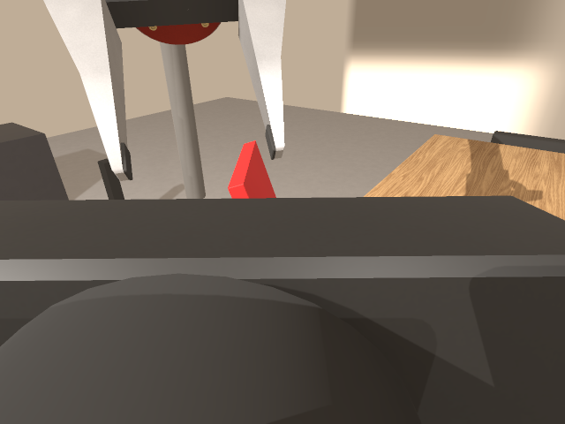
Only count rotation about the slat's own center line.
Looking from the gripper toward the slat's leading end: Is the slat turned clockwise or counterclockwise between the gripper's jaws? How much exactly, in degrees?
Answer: counterclockwise, 17 degrees
